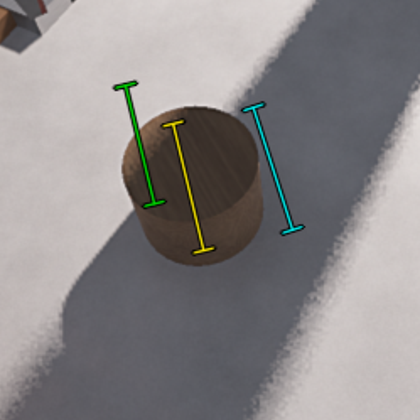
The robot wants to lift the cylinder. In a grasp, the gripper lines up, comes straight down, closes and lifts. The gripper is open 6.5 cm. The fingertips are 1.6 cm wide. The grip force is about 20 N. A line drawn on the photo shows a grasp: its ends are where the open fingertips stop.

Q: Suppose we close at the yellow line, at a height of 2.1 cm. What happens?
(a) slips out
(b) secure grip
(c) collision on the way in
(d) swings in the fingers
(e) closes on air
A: b
